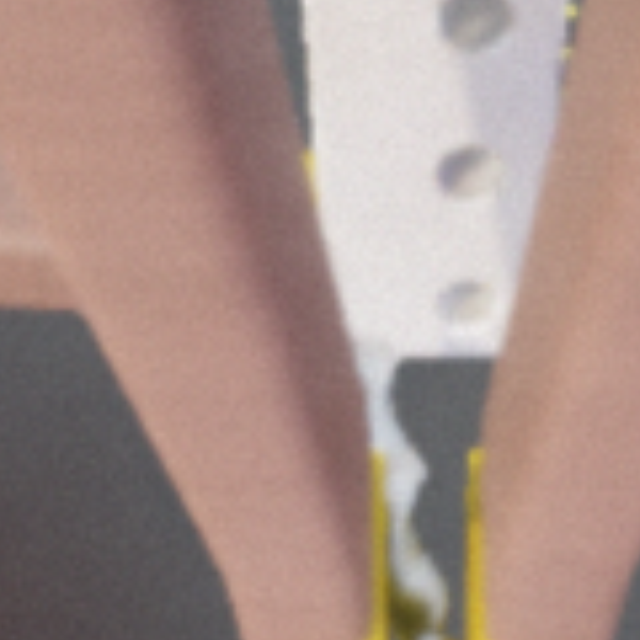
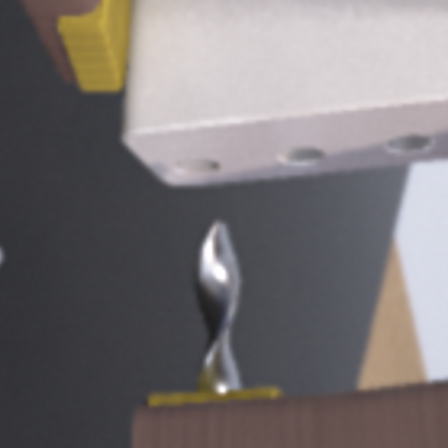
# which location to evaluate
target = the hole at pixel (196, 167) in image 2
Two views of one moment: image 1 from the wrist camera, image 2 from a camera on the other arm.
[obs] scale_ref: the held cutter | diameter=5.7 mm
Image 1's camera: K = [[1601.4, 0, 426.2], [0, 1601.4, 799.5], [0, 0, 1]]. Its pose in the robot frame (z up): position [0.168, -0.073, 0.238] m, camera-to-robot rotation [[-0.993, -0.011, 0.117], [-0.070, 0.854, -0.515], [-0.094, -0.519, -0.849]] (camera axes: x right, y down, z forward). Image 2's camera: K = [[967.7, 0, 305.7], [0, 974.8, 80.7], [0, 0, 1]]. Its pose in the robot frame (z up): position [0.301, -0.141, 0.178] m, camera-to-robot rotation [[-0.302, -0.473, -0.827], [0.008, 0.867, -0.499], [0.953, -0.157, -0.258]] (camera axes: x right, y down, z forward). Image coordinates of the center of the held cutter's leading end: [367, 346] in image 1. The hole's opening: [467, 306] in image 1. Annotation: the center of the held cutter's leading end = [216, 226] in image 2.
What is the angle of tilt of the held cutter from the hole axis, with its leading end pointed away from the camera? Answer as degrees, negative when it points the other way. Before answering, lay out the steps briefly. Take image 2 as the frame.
Leading end at [216, 226]
10 mm back along its center line: [217, 306]
If it were straight, that would be at [215, 304]
The difference has a component of 2.9 px away from the camera
At about 1.86 px/mm, that's 2.9 / 1.86 = 1.6 mm
Its back end leans asin(1.6 / 10) = 9° that way, so its leading end points towards the camera
Answer: -9
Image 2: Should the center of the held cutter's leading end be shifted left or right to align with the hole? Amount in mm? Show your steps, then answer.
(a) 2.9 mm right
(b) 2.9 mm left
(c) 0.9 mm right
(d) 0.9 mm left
Leading end at [216, 226], hole at [196, 167]
Gap along the axis ≈ 12.3 mm
Pushed straight in, it lands at [217, 137]
Its miss has a component of 20.8 px right
Scale that way ≈ 7.21 px/mm
Offset = 20.8 / 7.21 = 2.9 mm
Answer: b
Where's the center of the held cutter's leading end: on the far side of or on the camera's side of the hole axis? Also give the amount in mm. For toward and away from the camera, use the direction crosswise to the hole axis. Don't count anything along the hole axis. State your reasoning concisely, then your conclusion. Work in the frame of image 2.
Image 2: leading end at [216, 226], hole at [196, 167]
Image 1: leading end at [367, 346], hole at [467, 306]
Let g be the gap along the axis, d the offset away from image 2's camera, and s the offset to the right in image 2
s ≈ 2.9 mm
In image 2 it looks 7.5 mm out along the axis: 0.93 g + 0.36 d = 7.5
In image 1 it looks -9.5 mm across the axis (right is positive): 0.94 d + 0.34 s = -9.5
Solving: g = 12.4 mm, d = -11.2 mm
Answer: 11.2 mm to the camera's side
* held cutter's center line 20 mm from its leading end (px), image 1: [399, 507]
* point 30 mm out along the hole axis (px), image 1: [472, 533]
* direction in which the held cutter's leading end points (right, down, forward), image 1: [-0.16, -0.85, 0.50]
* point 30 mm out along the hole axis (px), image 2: [190, 383]
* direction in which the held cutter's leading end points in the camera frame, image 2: [-0.04, -0.96, 0.29]
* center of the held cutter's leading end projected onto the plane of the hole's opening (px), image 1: [369, 257]
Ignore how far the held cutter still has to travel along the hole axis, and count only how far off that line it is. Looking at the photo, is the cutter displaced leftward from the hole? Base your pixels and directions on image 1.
Yes
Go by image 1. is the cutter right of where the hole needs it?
no
